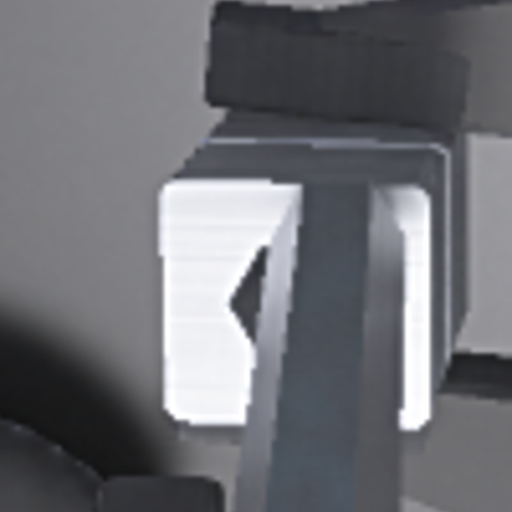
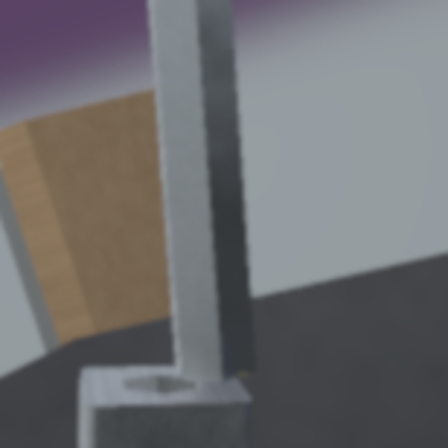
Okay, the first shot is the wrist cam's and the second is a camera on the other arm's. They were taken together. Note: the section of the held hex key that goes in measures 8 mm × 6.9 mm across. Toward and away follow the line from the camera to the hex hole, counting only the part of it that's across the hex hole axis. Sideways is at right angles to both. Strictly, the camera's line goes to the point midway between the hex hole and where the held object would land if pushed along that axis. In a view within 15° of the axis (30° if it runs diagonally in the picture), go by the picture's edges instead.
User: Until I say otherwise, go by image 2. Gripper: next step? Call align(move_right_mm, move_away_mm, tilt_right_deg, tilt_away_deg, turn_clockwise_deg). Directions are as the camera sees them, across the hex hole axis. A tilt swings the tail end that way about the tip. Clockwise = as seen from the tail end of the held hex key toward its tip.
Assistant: align(-5.1, 2.3, 5, 7, 0)

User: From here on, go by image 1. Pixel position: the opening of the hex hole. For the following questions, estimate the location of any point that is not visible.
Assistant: (296, 305)

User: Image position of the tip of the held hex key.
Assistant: (339, 235)

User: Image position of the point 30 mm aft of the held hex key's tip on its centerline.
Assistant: (322, 434)

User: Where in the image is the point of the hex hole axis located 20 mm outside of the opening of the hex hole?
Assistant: (240, 402)

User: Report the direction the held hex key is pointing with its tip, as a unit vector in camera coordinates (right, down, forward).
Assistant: [-0.01, -0.36, 0.93]

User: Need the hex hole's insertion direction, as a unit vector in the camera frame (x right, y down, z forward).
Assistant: [0.10, -0.27, 0.96]

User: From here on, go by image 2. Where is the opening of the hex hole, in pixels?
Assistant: (161, 383)

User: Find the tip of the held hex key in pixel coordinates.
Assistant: (215, 370)

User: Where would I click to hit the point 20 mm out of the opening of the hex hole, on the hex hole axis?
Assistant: (162, 172)

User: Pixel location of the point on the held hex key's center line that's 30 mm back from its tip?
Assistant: (192, 47)

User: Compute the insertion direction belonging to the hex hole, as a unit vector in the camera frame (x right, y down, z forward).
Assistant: [-0.01, 1.00, 0.01]

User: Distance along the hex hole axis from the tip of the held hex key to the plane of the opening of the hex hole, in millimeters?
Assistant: 1.7 mm

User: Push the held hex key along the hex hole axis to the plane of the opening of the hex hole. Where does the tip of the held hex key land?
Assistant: (215, 389)

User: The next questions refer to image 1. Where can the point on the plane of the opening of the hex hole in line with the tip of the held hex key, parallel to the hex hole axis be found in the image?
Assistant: (343, 228)
